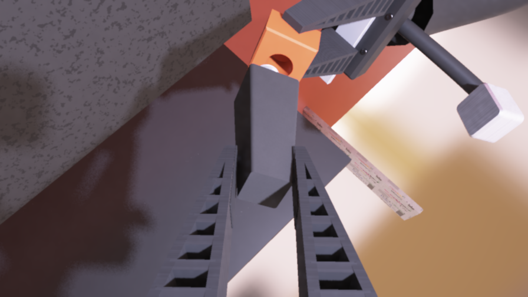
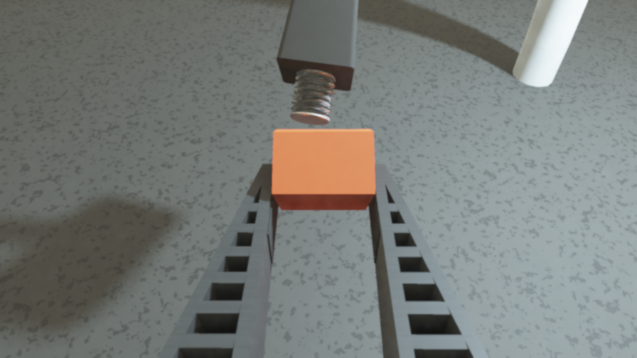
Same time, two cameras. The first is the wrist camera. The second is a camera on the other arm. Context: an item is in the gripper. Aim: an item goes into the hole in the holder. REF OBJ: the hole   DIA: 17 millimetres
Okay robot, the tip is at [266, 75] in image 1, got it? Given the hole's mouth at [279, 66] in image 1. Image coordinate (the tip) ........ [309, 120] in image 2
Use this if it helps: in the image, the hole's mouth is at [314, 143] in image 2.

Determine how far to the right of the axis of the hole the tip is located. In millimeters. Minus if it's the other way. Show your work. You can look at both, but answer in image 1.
Tip at [266, 75], hole at [279, 66]
Gap along the axis ≈ 11.2 mm
Pushed straight in, it lands at [269, 64]
Its miss has a component of 9.8 px left
Scale that way ≈ 1.66 px/mm
Offset = 9.8 / 1.66 = 5.9 mm
Final answer: -5.9

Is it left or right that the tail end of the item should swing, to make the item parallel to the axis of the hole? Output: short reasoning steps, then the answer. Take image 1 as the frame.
Tip at [266, 75]
50 mm back along its center line: [265, 130]
If it were straight, that would be at [247, 135]
The difference has a component of 15.1 px right
At about 2.06 px/mm, that's 15.1 / 2.06 = 7.3 mm
Its tail end leans asin(7.3 / 50) = 8° that way, so its tip points left
Final answer: Left

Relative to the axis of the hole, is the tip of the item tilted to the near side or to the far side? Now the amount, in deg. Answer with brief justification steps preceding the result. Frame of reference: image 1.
Tip at [266, 75]
50 mm back along its center line: [265, 130]
If it were straight, that would be at [247, 135]
The difference has a component of 8.6 px to the near side
At about 1.43 px/mm, that's 8.6 / 1.43 = 6.0 mm
Its tail end leans asin(6.0 / 50) = 7° that way, so its tip points to the far side
Final answer: Far side, 7°
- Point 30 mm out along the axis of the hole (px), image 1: [270, 97]
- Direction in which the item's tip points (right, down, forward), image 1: [0.01, -0.67, 0.74]
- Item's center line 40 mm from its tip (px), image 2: [324, 21]
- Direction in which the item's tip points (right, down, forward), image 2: [-0.14, 0.98, -0.10]
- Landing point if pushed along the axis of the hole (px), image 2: [309, 147]

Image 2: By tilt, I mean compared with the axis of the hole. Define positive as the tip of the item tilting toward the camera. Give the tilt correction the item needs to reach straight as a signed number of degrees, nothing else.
7
